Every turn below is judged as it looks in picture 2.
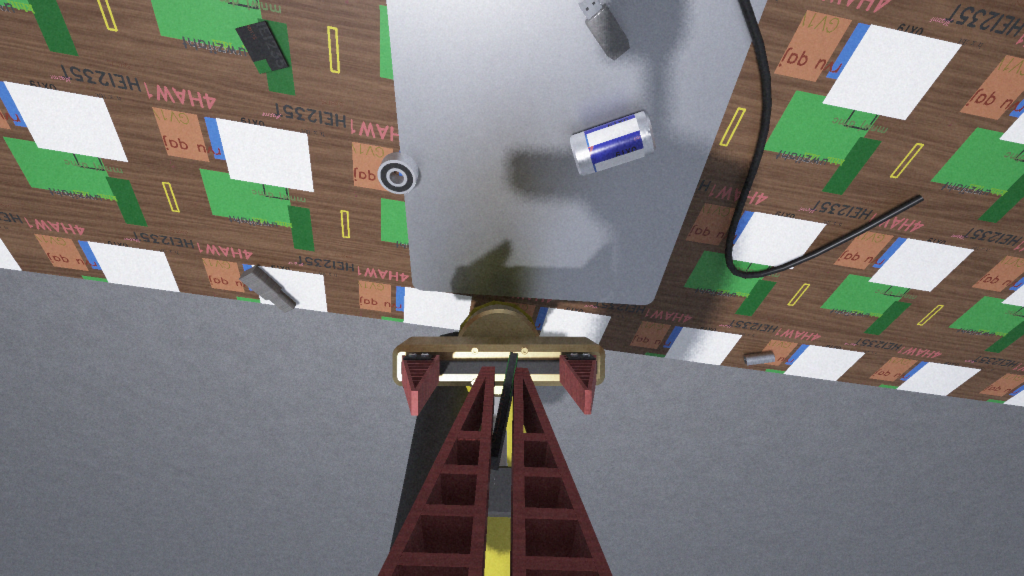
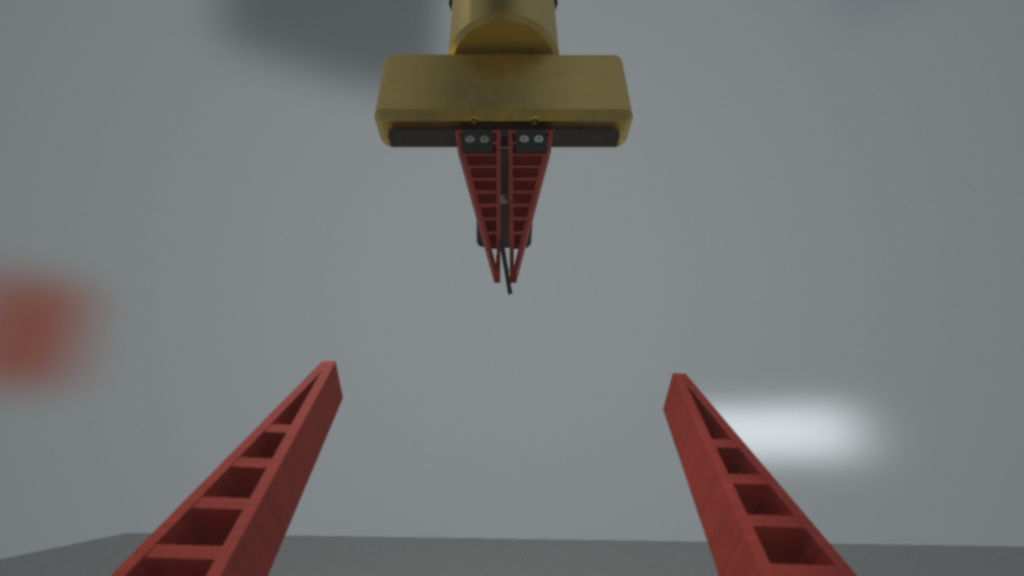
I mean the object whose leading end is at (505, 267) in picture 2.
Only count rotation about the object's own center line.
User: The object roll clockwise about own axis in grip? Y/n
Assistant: No
